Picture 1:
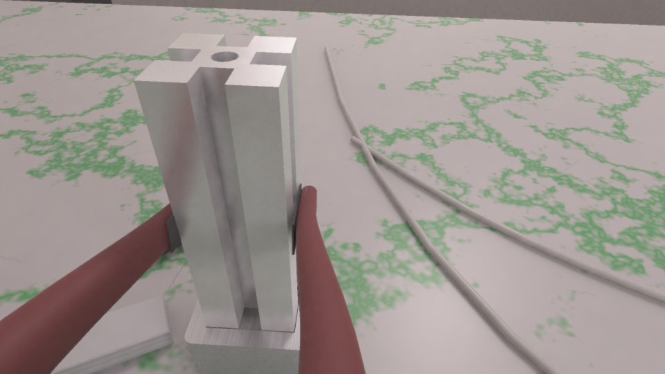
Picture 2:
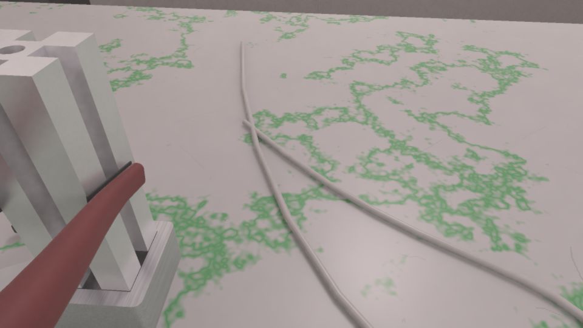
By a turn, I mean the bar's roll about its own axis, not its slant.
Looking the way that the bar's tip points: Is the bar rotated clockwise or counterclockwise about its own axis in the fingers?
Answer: clockwise
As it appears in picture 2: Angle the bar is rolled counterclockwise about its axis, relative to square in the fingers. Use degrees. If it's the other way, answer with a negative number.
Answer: -3
